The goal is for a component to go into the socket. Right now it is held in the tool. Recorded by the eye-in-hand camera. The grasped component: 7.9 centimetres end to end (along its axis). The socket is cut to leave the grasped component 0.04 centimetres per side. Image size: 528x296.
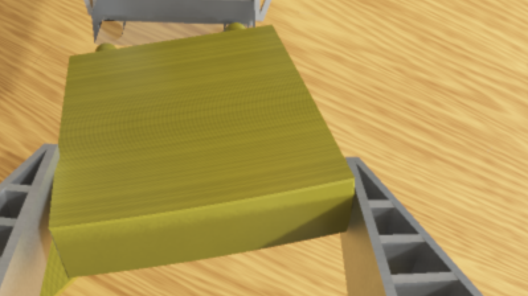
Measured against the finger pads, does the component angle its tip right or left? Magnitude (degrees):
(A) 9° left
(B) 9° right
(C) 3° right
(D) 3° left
A
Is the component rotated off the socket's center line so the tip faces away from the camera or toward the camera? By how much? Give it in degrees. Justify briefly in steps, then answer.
If it were straight, the component would be seen about 35° from end-on
It's seen about 27° from end-on
Its rear end leans 35 - 27 = 8° toward the camera, so its tip points away from the camera
=> away, 8°
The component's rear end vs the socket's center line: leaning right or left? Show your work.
Tip at [170, 42]
50 mm back along its center line: [189, 142]
If it were straight, that would be at [151, 163]
The difference has a component of 34.2 px right
At about 4.37 px/mm, that's 34.2 / 4.37 = 7.8 mm
Its rear end leans asin(7.8 / 50) = 9° that way, so its tip points left
=> right
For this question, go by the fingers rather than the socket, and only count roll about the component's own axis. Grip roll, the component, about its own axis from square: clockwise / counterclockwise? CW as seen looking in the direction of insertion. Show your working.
Across its tip, its midline runs from [95, 54] to [245, 30]
Square in the fingers, that would run from [93, 45] to [245, 40]
So it's rolled about 8° counterclockwise
=> counterclockwise
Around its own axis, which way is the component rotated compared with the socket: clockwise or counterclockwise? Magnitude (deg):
counterclockwise, 6°
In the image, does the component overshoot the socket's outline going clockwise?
No.
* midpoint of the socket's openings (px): [172, 32]
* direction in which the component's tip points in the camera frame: [-0.11, -0.48, 0.87]
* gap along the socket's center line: 5.7 mm
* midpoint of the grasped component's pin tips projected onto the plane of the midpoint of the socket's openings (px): [172, 32]
